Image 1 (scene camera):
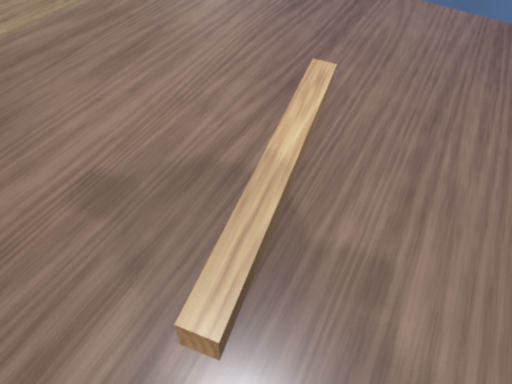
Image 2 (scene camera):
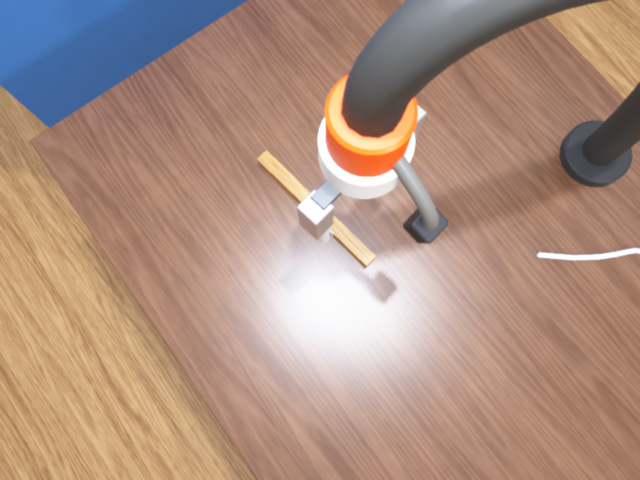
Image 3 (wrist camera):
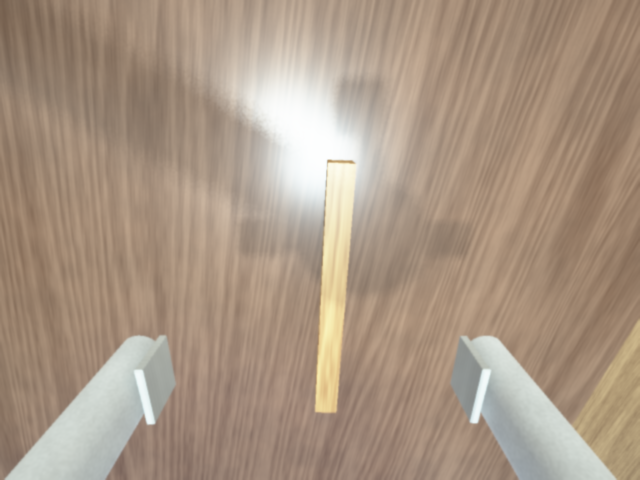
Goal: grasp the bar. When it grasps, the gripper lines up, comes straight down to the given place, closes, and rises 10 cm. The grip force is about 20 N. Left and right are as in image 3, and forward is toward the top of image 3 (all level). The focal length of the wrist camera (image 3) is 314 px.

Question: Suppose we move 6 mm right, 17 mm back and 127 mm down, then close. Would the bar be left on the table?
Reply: No
